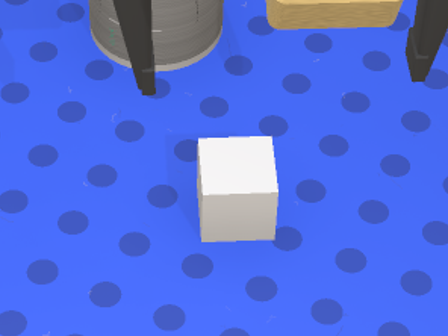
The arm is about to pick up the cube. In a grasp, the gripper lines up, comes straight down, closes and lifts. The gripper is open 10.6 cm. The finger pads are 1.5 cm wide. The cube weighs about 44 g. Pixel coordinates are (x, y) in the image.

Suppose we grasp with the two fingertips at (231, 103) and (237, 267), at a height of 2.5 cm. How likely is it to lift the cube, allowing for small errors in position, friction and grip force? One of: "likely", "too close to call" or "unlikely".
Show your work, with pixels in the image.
Way in: clear.
The fingers overlap it by 1.2 cm from their tips.
Width at the pads: 3.6 cm
Once gripped, the pads press on it head-on.
Weight: about 44 g
Center of mass: (236, 189), 0.1 cm horizontally from the middle of where it's gripped
The pads can hold that.
Answer: likely
